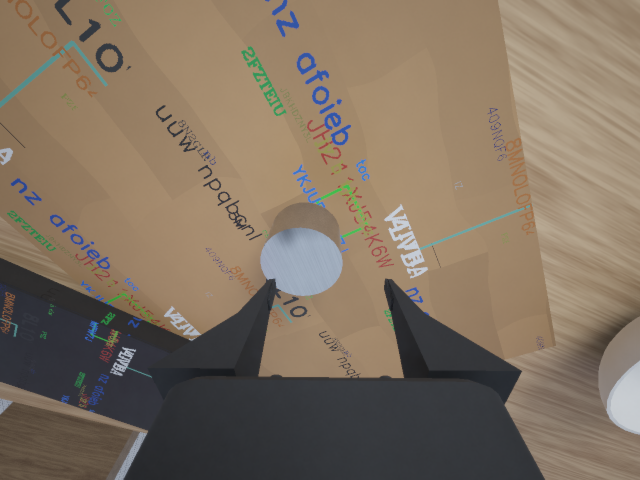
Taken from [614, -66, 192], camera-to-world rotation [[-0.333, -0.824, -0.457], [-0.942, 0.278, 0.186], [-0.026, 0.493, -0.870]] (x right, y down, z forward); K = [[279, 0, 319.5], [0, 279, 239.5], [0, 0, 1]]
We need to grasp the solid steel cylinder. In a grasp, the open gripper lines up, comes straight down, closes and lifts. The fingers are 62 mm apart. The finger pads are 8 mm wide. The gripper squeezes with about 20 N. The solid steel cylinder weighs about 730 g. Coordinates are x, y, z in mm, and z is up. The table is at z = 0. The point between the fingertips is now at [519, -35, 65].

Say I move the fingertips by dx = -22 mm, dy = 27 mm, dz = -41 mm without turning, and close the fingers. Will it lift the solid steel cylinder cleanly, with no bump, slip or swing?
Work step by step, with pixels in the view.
Open fingertips: [263, 280] and [345, 279]
Their height above the table: 25 mm
Way in: clear.
The fingers overlap it by 16 mm from their tips.
They meet a corner or a slope.
That's too steep for friction to hold.
Answer: No
